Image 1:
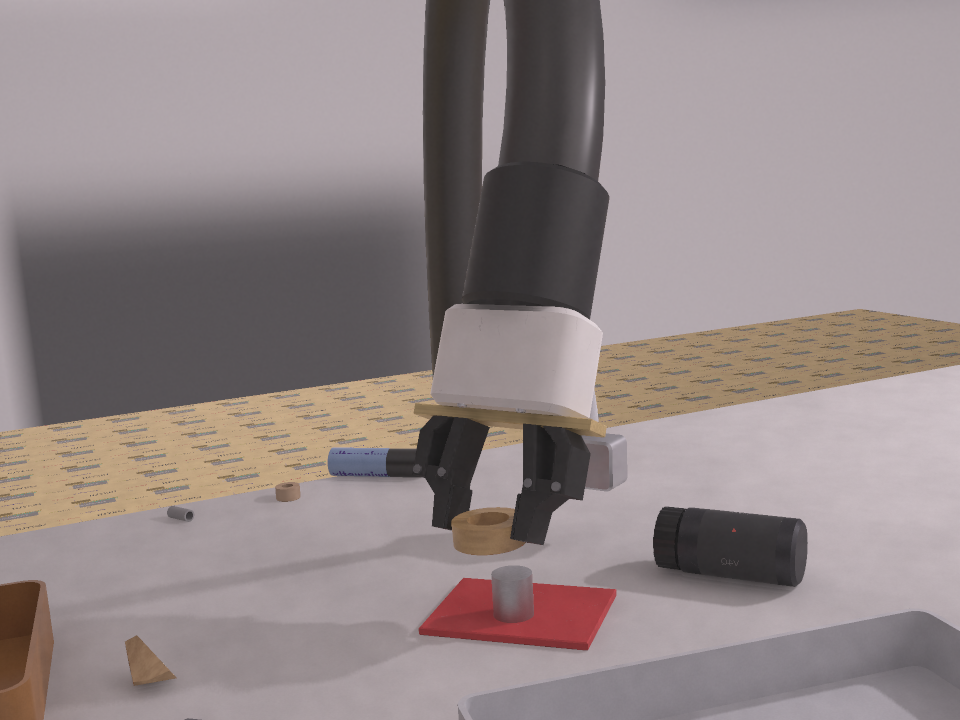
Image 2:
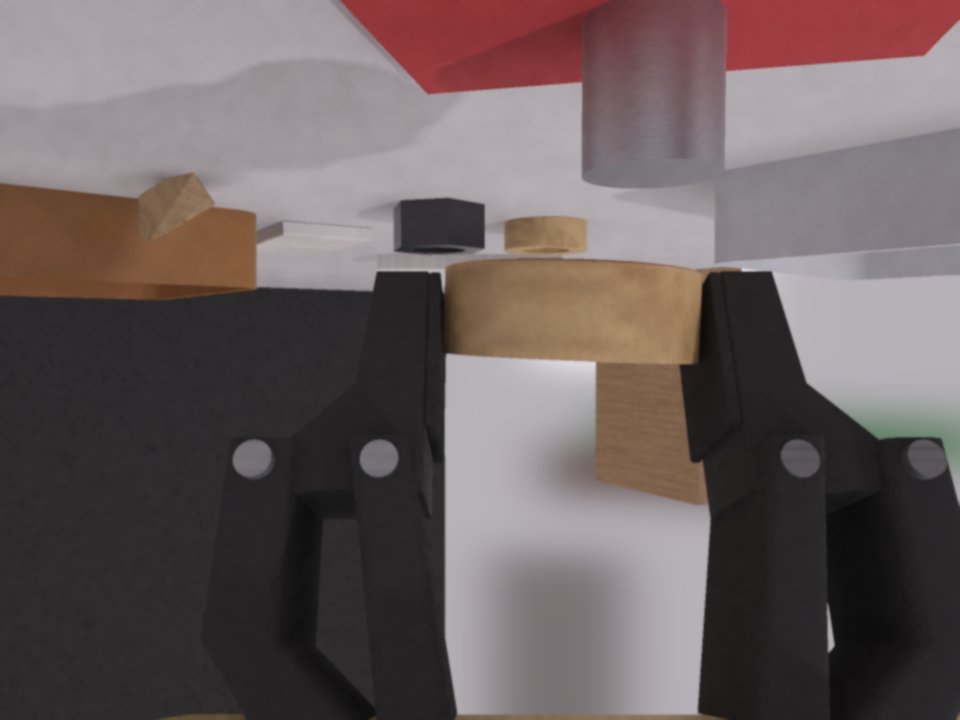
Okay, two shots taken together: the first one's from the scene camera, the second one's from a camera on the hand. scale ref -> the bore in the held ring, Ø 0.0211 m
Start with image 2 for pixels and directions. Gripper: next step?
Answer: Tilt the held ring's rear end 2.1° right, pivoting on its leading end. Move the held ring 11.4 mm right and 2.3 mm away from the camera. Then push it straight on.
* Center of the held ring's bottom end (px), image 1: (490, 542)
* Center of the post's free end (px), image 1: (511, 573)
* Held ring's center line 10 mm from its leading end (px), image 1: (488, 523)
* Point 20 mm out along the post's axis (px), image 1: (509, 534)
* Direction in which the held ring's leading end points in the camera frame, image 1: [0.08, 0.98, 0.17]
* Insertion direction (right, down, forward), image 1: [0.05, 0.98, 0.20]
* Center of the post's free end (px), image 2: (651, 175)
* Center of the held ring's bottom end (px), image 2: (571, 271)
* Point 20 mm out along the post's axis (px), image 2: (650, 312)
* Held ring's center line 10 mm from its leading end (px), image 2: (568, 340)
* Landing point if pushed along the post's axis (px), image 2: (571, 174)
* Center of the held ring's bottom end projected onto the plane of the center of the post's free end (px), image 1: (491, 569)
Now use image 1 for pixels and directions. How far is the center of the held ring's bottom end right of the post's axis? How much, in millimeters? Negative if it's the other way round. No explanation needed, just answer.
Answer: -9.7
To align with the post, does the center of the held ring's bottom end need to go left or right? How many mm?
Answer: Right, 9.7 mm
